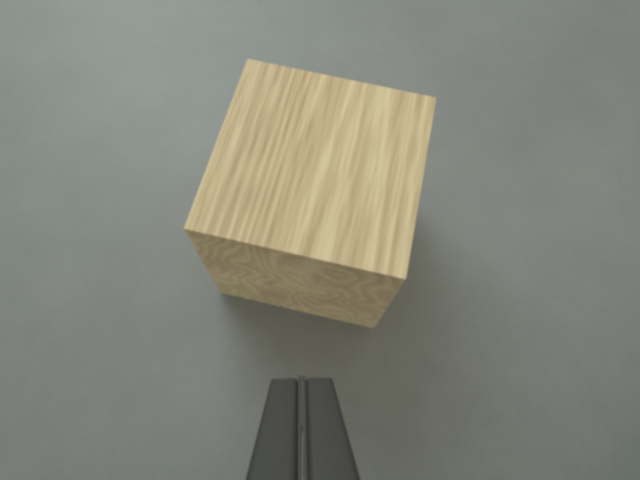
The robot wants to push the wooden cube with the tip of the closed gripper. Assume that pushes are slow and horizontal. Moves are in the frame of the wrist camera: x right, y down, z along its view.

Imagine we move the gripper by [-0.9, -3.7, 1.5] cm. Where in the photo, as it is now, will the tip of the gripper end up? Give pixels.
[265, 226]

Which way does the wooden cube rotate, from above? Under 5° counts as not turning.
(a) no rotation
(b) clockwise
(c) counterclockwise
b

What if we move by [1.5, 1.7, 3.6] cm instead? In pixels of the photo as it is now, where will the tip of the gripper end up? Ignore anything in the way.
[360, 420]

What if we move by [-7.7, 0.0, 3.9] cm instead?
[44, 357]

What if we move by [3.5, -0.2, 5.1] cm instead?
[416, 340]

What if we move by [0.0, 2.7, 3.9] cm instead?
[306, 451]

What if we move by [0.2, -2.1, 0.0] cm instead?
[312, 301]

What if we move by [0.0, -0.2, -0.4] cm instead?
[301, 400]
